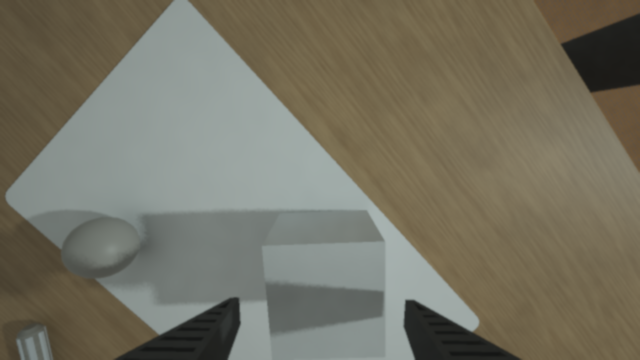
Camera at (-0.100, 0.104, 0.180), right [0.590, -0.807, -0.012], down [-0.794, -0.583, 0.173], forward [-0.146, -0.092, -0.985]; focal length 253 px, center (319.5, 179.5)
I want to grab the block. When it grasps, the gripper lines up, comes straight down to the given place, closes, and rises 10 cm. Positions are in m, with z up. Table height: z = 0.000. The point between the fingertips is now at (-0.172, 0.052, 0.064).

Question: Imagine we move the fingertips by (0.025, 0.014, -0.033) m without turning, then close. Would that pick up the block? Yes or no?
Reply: Yes

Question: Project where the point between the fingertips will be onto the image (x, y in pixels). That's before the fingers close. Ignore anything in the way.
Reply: (327, 234)

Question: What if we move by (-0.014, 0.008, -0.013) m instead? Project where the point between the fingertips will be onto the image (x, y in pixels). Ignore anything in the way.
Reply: (296, 306)

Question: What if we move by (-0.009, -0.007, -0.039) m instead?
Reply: (321, 287)

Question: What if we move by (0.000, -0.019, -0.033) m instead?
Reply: (345, 292)
